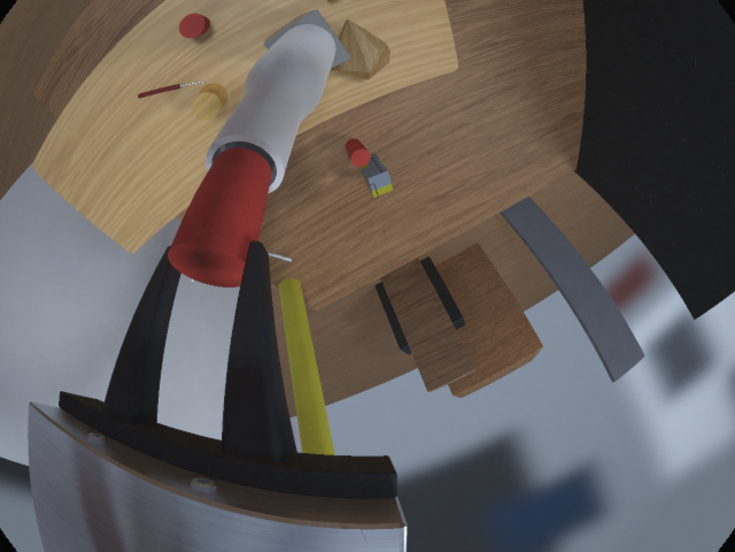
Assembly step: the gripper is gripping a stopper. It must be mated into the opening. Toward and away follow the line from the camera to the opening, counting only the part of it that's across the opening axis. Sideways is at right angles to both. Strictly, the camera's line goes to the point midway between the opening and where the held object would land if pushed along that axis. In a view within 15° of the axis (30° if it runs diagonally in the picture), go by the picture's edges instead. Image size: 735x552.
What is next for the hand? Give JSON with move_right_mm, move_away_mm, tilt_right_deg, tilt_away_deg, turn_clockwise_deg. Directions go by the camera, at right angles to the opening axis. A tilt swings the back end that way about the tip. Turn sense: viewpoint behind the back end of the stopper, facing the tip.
{"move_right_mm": 0.0, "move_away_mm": -0.1, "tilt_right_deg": 0, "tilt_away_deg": 0, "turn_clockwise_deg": 0}
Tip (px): (242, 171)
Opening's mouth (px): (243, 168)
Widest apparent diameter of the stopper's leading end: 58 px
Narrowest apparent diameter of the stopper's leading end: 42 px
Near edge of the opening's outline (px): (254, 144)
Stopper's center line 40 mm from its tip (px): (211, 263)
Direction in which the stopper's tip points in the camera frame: [0.00, -0.89, 0.45]
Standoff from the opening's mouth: 1.4 mm
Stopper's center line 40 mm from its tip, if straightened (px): (210, 262)
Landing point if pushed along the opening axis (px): (243, 168)
